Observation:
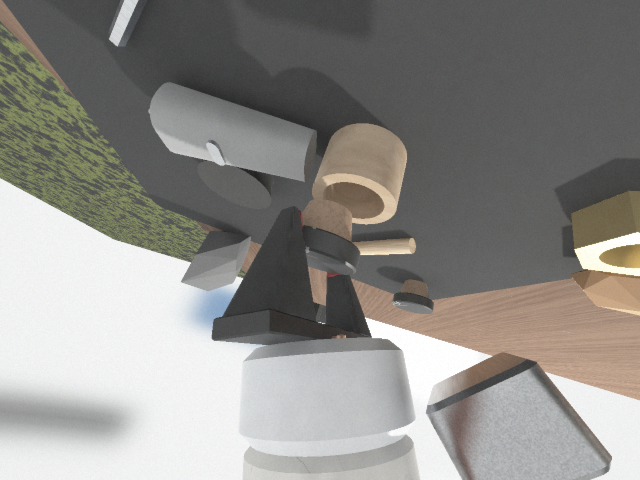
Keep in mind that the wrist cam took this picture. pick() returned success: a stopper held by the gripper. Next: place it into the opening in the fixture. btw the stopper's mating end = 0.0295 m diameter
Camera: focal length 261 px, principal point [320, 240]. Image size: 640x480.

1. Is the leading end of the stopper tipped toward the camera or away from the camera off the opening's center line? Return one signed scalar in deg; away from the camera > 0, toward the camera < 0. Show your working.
Leading end at [330, 210]
20 mm back along its center line: [318, 246]
If it were straight, that would be at [318, 245]
The difference has a component of 1.6 px away from the camera
At about 0.73 px/mm, that's 1.6 / 0.73 = 2.2 mm
Its tail end leans asin(2.2 / 20) = 6° that way, so its leading end points toward the camera
Answer: -6
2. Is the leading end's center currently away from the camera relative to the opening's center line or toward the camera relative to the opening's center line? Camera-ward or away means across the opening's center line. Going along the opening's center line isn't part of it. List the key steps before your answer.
Leading end at [330, 210], opening at [352, 202]
Gap along the axis ≈ 2.3 mm
Pushed straight in, it lands at [331, 206]
Its miss has a component of 10.6 px away from the camera
Scale that way ≈ 1.05 px/mm
Offset = 10.6 / 1.05 = 10.1 mm
Answer: away
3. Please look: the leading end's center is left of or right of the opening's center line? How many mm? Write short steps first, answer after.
Leading end at [330, 210], opening at [352, 202]
Gap along the axis ≈ 2.3 mm
Pushed straight in, it lands at [331, 206]
Its miss has a component of 19.0 px left
Scale that way ≈ 2.01 px/mm
Offset = 19.0 / 2.01 = 9.5 mm
Answer: left, 9.5 mm
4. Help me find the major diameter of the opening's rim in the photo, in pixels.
63 px
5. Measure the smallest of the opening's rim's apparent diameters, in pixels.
34 px
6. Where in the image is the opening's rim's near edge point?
[359, 184]
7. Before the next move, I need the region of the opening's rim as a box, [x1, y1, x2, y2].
[322, 182, 384, 218]
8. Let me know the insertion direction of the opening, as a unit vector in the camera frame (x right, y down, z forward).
[0.29, -0.88, 0.38]
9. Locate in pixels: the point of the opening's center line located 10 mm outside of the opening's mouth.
[347, 219]
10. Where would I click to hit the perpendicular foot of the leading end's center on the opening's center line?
[351, 206]
